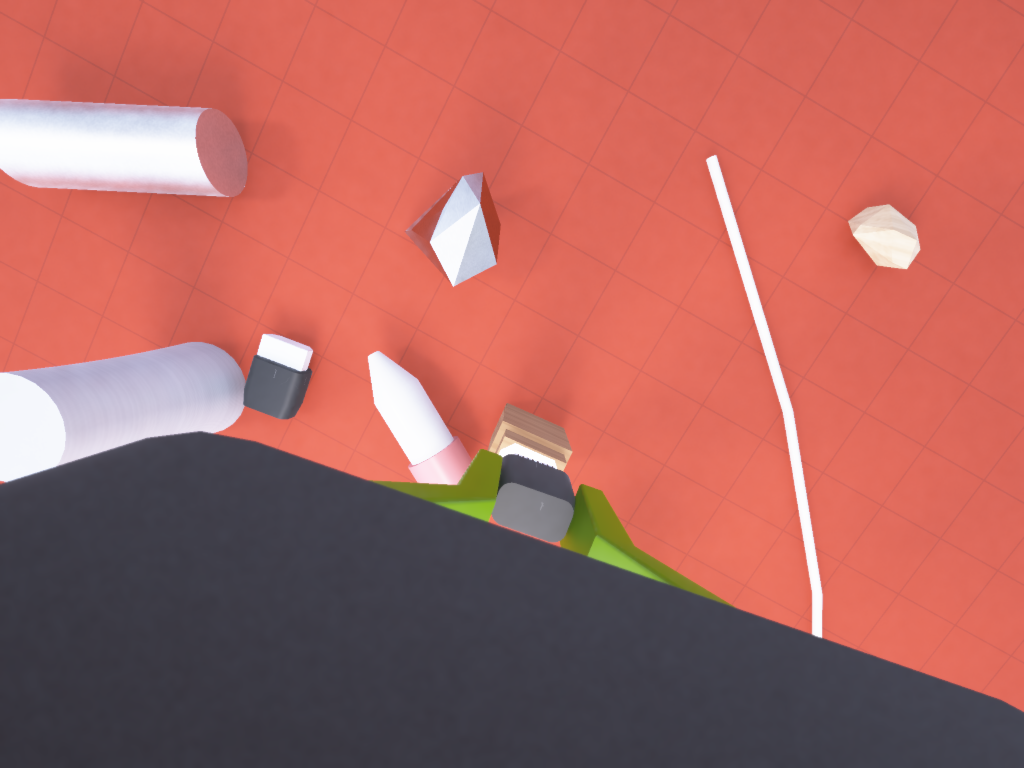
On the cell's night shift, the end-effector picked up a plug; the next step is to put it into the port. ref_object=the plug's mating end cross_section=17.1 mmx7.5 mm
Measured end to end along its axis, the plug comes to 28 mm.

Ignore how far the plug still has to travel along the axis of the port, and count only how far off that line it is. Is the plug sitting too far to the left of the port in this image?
No
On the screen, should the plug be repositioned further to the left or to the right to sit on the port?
It should be repositioned further to the left.
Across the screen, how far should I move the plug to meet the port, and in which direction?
0.6 mm to the left
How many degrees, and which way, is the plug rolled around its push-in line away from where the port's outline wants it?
4.7° counterclockwise.
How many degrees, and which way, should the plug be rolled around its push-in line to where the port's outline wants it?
4.7° clockwise.
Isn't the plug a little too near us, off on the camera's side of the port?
Yes
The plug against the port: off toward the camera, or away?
toward the camera
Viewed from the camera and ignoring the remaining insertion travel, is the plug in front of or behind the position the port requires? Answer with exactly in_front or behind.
in_front
